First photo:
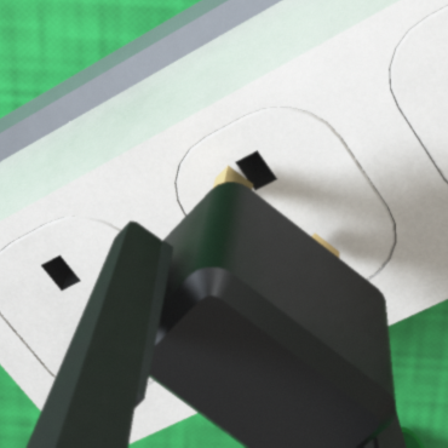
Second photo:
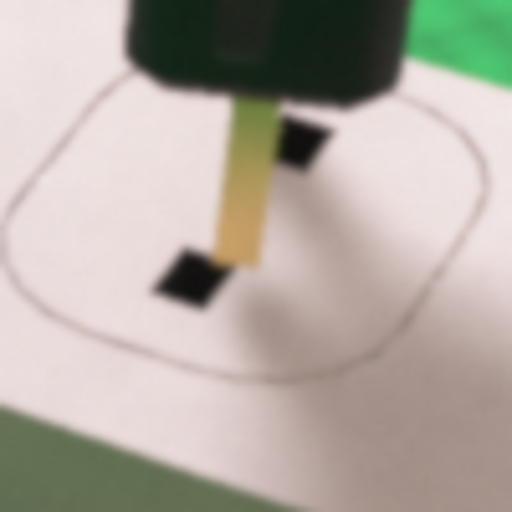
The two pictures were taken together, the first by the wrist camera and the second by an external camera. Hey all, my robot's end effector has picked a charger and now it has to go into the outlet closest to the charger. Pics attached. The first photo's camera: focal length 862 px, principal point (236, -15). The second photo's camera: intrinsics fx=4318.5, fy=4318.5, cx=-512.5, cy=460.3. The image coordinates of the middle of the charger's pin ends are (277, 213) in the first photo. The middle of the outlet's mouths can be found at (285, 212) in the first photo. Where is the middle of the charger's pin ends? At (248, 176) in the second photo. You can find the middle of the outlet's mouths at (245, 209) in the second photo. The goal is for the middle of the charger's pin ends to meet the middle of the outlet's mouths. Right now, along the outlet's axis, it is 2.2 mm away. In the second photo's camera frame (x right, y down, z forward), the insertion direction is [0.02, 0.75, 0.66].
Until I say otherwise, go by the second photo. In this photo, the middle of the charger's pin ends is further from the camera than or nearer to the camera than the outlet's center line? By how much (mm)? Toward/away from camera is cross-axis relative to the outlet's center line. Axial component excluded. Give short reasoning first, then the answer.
The second photo: tip at (248, 176), outlet at (245, 209)
The first photo: tip at (277, 213), outlet at (285, 212)
Let g be the gap along the axis, d the offset away from the second photo's camera, and s the offset to the right in the second photo
s ≈ -0.1 mm
In the second photo it looks 2.9 mm out along the axis: 0.79 g + 0.61 d = 2.9
In the first photo it looks 0.3 mm out along the axis: 0.56 g - 0.52 d - 0.65 s = 0.3
Solving: g = 2.2 mm, d = 1.9 mm
So: 1.9 mm further
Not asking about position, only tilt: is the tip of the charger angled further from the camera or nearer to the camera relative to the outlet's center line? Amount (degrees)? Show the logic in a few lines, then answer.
Tip at (248, 176)
10 mm back along its center line: (260, 79)
If it were straight, that would be at (259, 82)
The difference has a component of 3.5 px further from the camera
At about 6.89 px/mm, that's 3.5 / 6.89 = 0.5 mm
Its rear end leans asin(0.5 / 10) = 3° that way, so its tip points nearer to the camera
So: 3 degrees nearer
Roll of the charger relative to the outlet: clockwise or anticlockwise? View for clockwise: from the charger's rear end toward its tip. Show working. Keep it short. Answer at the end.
Across its tip, its midline runs from (224, 173) to (271, 178)
Matched to the outlet, that would run from (226, 169) to (269, 182)
So it's rolled about 18° anticlockwise
So: anticlockwise
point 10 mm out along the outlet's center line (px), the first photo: (285, 243)
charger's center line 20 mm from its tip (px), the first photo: (271, 277)
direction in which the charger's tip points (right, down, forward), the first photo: [0.10, -0.30, 0.95]
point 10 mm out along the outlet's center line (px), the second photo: (257, 116)
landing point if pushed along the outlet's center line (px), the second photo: (245, 195)
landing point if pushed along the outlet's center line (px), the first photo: (278, 207)
